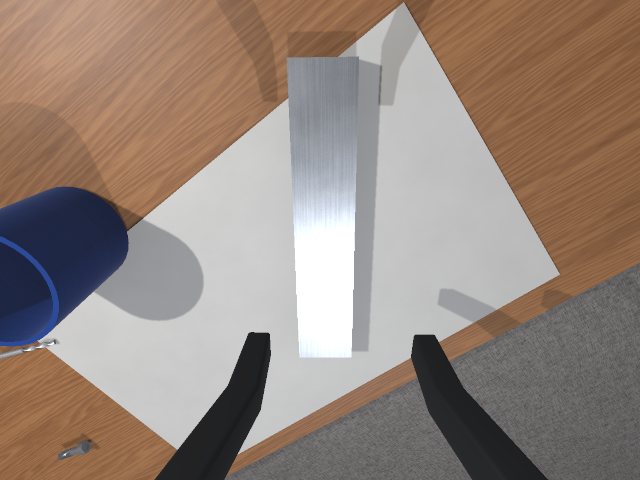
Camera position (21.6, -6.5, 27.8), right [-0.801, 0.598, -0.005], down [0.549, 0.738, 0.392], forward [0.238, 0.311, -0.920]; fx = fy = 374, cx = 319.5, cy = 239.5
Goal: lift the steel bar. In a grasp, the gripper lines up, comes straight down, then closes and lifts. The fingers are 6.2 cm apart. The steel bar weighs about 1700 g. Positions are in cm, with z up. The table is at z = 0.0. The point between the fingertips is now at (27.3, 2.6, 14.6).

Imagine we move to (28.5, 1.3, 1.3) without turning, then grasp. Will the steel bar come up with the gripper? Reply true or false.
false
